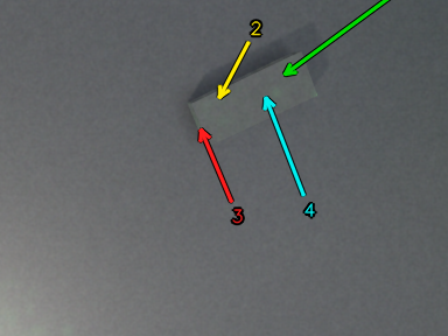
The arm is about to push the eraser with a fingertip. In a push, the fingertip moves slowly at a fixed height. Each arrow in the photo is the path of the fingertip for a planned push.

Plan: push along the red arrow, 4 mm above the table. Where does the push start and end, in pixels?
From (231, 201) to (201, 130)

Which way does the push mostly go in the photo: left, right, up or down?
up

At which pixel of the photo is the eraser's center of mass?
(250, 99)

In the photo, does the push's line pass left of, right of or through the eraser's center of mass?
Left of it

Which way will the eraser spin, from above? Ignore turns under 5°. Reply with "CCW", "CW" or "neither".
CW
